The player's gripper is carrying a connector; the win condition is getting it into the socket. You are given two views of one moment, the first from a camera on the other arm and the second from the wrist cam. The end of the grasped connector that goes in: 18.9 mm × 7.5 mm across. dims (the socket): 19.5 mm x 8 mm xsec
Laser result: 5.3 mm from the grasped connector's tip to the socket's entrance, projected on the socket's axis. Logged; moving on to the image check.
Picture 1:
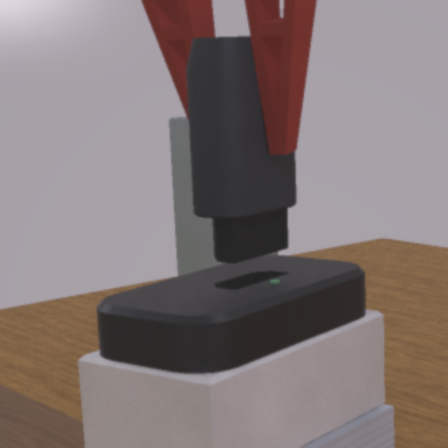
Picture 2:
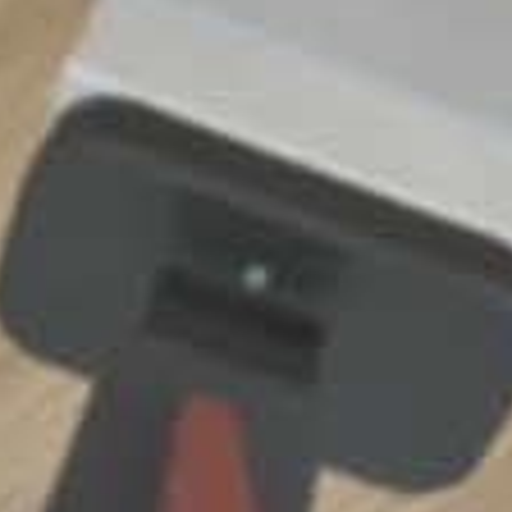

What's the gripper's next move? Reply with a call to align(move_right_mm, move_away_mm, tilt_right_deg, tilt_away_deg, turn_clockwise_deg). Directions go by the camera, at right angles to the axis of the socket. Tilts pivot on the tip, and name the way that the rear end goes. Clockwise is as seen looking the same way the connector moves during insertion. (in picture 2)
align(0.1, 0.0, 0, 0, 0)
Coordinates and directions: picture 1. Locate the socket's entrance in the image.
(248, 279)
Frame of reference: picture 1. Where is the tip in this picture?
(248, 254)
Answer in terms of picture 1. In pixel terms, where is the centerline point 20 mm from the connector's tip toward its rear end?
(244, 158)
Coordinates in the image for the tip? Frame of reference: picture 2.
(226, 350)
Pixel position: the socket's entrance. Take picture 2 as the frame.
(235, 321)
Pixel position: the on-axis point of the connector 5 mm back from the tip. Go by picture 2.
(218, 378)
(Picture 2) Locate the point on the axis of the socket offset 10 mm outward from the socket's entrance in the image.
(219, 377)
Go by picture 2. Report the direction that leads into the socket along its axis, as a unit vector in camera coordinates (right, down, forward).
[0.14, -0.40, 0.91]
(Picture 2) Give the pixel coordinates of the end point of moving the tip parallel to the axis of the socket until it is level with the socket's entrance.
(234, 321)
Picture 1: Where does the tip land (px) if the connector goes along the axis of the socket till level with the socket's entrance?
(249, 279)
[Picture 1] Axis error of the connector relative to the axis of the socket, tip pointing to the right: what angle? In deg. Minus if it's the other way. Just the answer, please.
0
